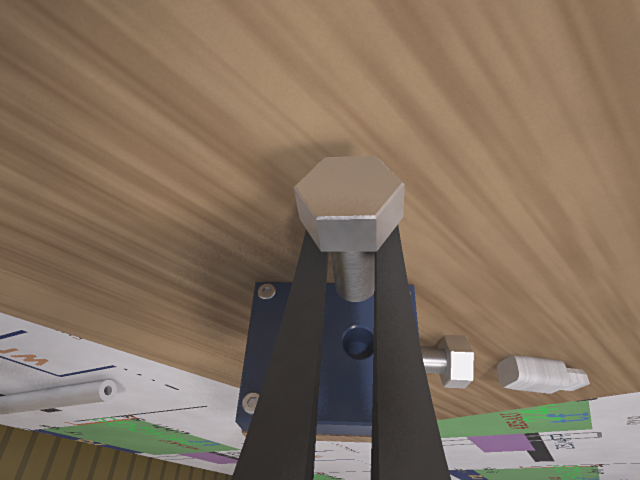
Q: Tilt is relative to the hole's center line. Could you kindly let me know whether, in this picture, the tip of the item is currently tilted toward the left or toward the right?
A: The tip is tilted toward the right.

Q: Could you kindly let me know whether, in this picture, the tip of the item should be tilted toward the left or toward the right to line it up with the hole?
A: The tip should be tilted toward the left.

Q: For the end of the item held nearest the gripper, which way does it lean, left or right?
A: left

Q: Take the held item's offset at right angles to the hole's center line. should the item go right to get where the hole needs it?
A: yes

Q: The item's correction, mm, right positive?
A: 2.5 mm

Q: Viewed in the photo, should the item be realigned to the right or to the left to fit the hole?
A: Right

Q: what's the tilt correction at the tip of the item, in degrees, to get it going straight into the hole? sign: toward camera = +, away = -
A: -8°
